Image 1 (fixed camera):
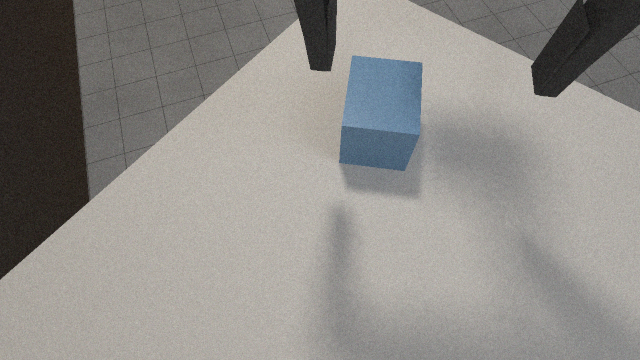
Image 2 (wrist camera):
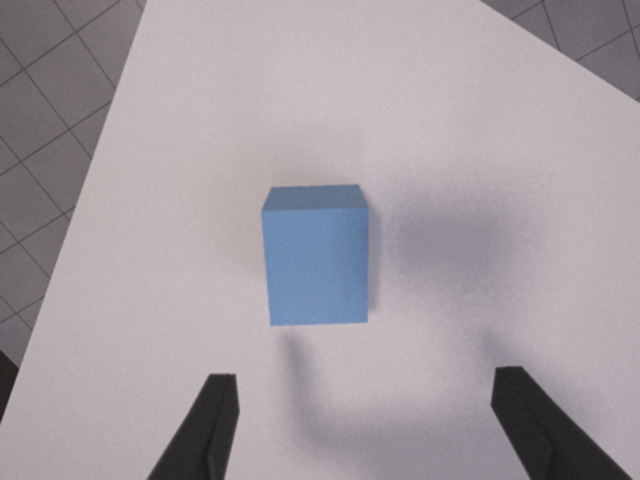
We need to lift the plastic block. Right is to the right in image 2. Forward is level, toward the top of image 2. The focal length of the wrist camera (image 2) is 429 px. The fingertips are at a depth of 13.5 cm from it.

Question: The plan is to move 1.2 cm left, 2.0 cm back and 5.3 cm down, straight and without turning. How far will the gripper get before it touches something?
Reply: All the way
